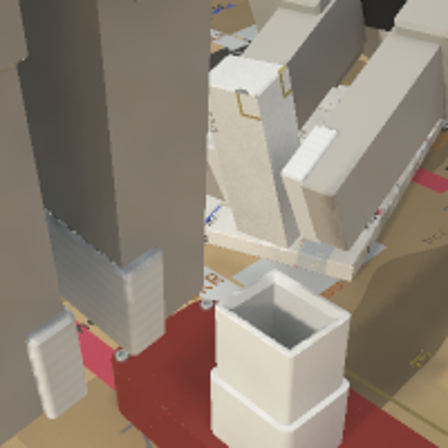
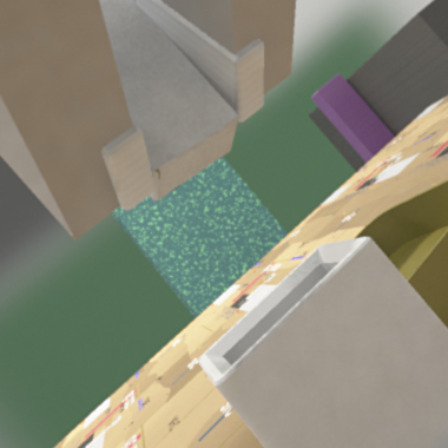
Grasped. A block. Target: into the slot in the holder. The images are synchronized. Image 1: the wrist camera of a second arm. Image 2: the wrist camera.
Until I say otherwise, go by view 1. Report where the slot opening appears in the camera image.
(282, 309)
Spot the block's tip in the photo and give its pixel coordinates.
(275, 226)
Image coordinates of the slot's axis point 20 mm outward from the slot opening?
(284, 249)
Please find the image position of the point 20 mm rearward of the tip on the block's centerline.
(261, 165)
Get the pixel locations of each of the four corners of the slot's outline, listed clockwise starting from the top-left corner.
(229, 305), (275, 277), (335, 313), (289, 345)
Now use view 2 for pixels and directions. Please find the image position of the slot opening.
(277, 302)
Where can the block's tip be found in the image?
(197, 161)
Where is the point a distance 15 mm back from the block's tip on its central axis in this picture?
(141, 95)
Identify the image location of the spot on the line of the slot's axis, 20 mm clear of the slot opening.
(194, 201)
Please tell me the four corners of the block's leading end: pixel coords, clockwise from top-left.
(158, 173), (237, 120), (230, 150), (158, 200)
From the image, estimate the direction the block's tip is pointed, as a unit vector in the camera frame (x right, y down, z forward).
[0.64, 0.70, -0.31]
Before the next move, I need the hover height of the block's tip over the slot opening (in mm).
24.6
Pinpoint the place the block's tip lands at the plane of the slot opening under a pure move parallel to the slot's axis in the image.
(298, 283)
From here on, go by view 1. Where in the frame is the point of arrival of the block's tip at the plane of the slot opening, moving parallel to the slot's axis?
(272, 301)
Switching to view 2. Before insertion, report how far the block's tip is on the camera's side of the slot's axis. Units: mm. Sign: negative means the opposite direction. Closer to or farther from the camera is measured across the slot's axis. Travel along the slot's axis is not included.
0.0
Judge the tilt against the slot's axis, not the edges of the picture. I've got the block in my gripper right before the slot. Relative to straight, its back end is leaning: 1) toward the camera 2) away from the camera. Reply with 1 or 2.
2
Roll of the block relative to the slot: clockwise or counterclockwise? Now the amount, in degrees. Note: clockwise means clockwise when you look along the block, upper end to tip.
8° counterclockwise
